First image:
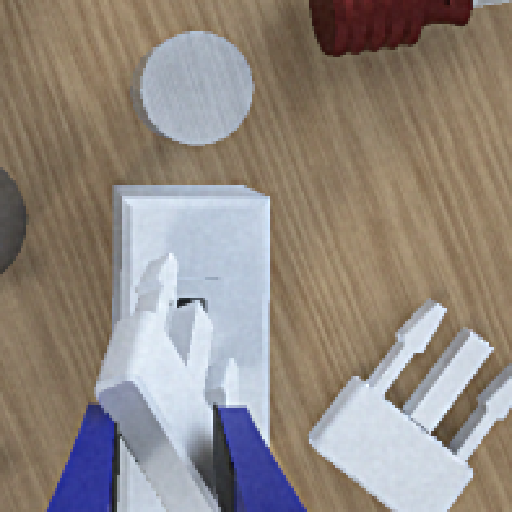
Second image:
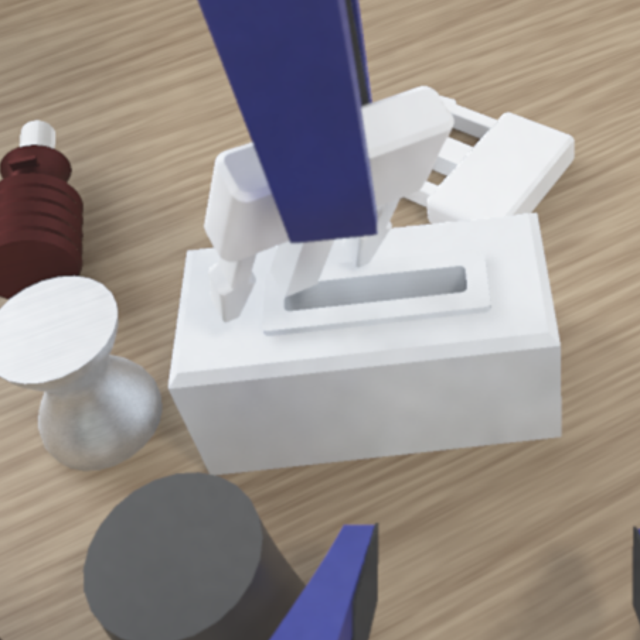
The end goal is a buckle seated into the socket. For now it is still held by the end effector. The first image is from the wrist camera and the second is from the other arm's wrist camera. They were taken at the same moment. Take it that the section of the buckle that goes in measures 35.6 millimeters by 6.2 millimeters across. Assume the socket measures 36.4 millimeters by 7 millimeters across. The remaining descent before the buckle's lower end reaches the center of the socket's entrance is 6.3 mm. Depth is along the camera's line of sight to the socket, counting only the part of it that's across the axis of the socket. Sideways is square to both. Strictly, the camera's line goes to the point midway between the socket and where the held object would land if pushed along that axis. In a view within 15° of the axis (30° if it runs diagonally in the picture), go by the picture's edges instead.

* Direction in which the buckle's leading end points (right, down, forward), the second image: [-0.28, 0.52, 0.81]
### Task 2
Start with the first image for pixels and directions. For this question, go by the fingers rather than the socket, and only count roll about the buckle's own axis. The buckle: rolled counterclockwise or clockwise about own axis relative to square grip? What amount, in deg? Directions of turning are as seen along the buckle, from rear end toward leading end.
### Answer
Counterclockwise, 29 degrees
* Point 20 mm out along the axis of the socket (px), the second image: (361, 220)
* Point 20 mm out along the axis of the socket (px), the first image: (204, 405)
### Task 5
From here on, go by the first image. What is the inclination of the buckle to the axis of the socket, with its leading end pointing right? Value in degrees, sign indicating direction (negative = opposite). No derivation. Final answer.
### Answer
21
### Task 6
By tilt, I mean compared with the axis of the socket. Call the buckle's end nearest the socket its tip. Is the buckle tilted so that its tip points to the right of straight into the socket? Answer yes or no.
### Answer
yes
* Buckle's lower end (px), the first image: (193, 316)
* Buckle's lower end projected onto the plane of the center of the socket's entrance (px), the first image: (189, 310)
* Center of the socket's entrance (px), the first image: (191, 377)
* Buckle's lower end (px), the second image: (293, 278)
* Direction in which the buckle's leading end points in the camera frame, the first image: [0.16, -0.31, 0.94]
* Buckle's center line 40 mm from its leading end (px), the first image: (172, 434)
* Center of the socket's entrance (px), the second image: (375, 288)
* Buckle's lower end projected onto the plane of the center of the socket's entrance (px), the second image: (299, 298)
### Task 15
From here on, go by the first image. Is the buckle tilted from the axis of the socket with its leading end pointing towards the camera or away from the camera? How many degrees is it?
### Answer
Towards, 11 degrees
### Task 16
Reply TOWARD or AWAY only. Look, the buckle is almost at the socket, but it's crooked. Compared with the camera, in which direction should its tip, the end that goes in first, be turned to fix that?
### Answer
AWAY
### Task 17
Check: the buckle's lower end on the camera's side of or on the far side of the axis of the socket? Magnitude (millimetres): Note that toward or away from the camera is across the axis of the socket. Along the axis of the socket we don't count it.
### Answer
Camera's side, 13.4 mm
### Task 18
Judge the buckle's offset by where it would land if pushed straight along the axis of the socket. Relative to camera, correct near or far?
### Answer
Far
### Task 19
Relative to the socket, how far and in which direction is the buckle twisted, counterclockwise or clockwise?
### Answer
It's twisted 29° counterclockwise.
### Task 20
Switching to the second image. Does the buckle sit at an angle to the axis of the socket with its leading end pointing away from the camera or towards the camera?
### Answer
Away
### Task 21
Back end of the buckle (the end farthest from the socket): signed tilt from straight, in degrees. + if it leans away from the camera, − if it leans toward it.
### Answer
-17°
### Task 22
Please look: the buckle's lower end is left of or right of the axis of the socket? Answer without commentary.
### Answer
Left
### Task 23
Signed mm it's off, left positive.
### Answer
15.0 mm
